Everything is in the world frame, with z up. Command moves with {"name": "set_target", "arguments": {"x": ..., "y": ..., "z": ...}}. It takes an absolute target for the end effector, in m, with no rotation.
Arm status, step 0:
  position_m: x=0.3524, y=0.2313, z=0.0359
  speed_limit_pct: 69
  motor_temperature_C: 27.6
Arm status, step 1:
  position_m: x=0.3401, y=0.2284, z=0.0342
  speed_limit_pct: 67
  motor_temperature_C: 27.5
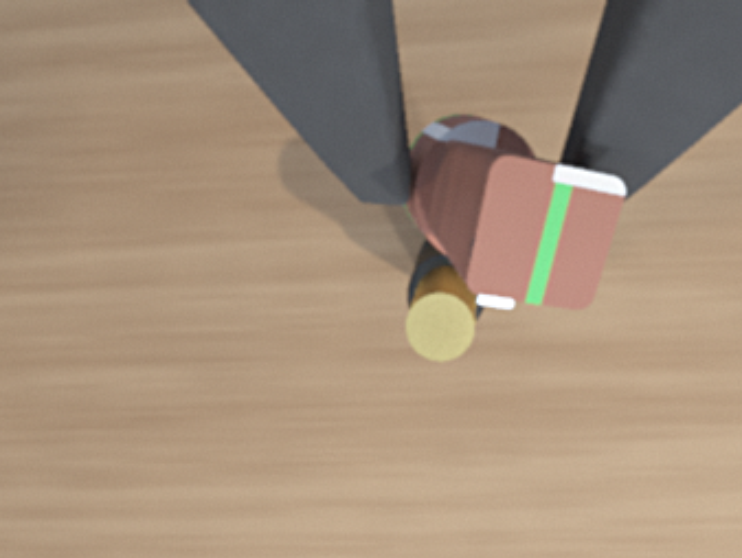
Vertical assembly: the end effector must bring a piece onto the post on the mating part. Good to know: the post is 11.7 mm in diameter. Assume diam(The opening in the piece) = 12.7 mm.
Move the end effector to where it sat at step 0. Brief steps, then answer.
Now at x=0.3401, y=0.2284, z=0.0342
Move by x=0.0123, y=0.0029, z=0.0017
x: 0.3401 + 0.0123 = 0.3524
y: 0.2284 + 0.0029 = 0.2313
z: 0.0342 + 0.0017 = 0.0359
=> {"name": "set_target", "arguments": {"x": 0.3524, "y": 0.2313, "z": 0.0359}}
